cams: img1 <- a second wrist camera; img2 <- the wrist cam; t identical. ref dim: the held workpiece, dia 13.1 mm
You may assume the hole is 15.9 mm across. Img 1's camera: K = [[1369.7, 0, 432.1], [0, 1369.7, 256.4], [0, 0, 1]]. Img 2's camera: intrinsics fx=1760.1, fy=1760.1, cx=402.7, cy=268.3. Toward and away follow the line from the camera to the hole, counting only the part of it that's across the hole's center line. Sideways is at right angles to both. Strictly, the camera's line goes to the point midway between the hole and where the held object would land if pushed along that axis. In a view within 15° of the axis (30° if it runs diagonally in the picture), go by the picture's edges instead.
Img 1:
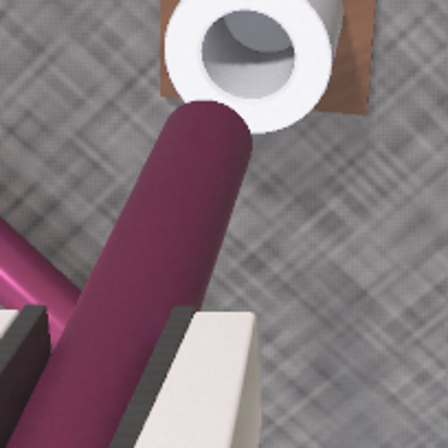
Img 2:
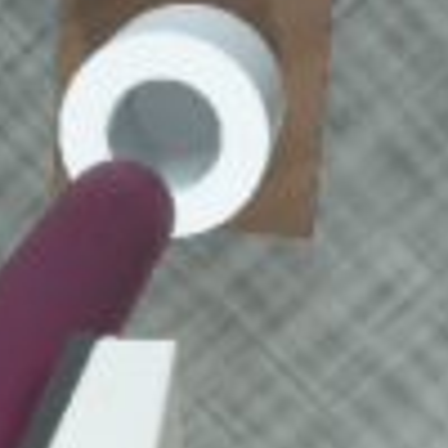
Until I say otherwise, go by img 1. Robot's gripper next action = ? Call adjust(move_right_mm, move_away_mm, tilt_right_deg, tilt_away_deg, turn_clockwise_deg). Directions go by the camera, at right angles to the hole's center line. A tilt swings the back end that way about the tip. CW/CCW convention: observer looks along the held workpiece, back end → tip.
adjust(0.9, 0.6, 0, 0, 0)
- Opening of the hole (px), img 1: (247, 56)
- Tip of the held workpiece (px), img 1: (207, 142)
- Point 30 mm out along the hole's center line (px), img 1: (220, 125)
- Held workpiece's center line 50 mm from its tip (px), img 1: (135, 318)
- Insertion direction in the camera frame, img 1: [0.02, -0.47, 0.88]
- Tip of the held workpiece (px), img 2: (119, 213)
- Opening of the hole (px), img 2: (163, 136)
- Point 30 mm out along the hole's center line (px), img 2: (126, 189)
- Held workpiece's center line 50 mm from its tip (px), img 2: (22, 357)
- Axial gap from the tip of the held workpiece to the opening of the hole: 38.4 mm
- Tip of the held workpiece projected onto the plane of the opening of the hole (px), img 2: (167, 142)
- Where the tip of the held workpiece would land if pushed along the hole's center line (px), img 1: (244, 51)
